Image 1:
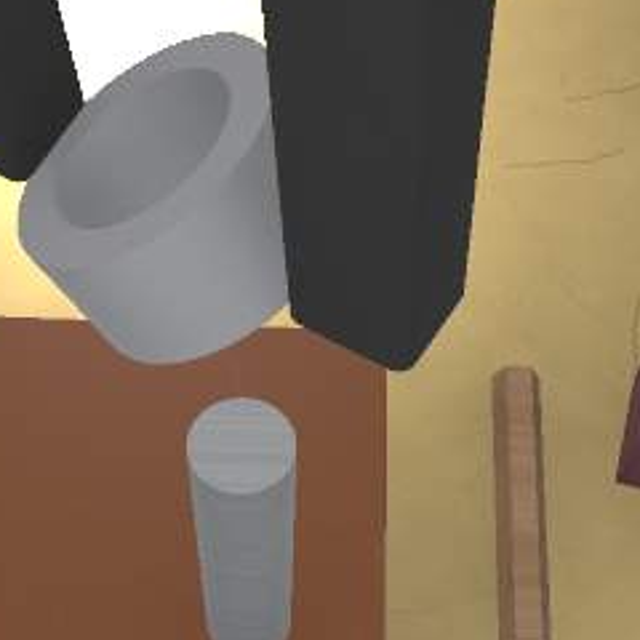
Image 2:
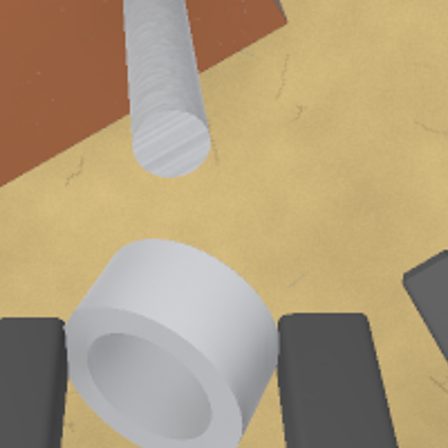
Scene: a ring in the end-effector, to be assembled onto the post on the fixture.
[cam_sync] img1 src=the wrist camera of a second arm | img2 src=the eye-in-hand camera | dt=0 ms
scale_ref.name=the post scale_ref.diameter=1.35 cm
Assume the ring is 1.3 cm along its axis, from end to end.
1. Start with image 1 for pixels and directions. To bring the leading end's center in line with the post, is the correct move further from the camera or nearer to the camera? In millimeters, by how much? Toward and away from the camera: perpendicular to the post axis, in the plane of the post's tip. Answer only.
further, 1.7 mm
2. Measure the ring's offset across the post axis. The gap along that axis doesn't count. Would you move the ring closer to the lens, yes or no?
No
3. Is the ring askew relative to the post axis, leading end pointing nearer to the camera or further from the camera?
nearer
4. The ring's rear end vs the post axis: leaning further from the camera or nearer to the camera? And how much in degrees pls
further, 13 deg
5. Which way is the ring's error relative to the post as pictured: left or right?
Left
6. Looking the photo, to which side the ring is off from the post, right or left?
Left
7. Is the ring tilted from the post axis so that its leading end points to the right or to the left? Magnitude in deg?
right, 30 deg
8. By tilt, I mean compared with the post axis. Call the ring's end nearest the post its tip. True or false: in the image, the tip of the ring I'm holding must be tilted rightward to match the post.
False
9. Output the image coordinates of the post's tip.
(241,444)
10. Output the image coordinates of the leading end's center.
(221,250)
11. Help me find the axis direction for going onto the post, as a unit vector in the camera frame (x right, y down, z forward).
[-0.01, 0.40, 0.91]
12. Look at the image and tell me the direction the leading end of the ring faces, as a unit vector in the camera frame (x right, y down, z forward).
[0.50, 0.49, 0.71]
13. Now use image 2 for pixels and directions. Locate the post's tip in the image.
(171,144)
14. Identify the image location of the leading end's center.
(191,313)
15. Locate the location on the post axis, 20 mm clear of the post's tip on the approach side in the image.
(180,215)
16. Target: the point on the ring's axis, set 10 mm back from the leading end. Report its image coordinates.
(159,368)
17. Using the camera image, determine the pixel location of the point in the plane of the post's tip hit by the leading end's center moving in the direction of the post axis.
(172,154)
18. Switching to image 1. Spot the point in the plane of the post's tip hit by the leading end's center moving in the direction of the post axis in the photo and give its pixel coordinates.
(232,457)
